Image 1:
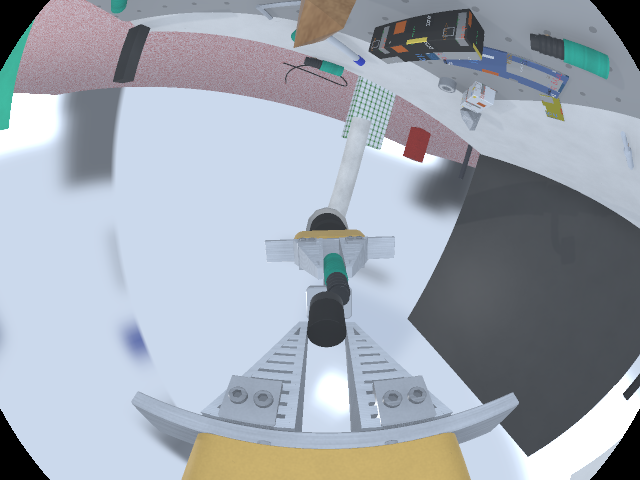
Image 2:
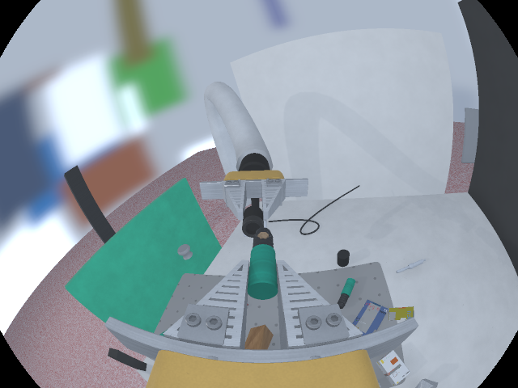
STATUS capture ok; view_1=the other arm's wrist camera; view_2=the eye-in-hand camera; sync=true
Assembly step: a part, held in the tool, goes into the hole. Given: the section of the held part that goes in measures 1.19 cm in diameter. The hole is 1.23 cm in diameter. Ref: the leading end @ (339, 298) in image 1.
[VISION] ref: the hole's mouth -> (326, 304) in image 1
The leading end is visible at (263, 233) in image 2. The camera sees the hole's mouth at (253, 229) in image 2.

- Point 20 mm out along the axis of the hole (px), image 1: (326, 286)
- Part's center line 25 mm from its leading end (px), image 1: (336, 279)
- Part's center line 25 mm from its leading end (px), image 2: (263, 255)
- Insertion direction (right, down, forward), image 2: [-0.01, -0.41, 0.91]
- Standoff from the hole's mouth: 10 mm
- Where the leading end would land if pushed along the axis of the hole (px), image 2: (262, 226)
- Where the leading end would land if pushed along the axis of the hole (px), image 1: (340, 308)
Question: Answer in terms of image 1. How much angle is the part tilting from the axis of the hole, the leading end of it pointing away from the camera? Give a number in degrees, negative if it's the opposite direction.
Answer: -1
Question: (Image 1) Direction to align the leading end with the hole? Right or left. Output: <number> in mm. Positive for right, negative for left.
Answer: -8
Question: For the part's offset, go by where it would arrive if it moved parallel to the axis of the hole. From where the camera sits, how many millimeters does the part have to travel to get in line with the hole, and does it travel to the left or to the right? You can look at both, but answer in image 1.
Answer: 8 mm, to the left
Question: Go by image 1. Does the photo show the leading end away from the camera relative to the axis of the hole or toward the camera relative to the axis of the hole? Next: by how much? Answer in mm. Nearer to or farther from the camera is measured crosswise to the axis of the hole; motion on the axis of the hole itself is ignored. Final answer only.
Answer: 3 mm away
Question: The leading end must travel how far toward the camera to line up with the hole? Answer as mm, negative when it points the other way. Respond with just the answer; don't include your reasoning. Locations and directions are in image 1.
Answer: +3
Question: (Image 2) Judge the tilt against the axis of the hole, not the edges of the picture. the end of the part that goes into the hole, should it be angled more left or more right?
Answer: left
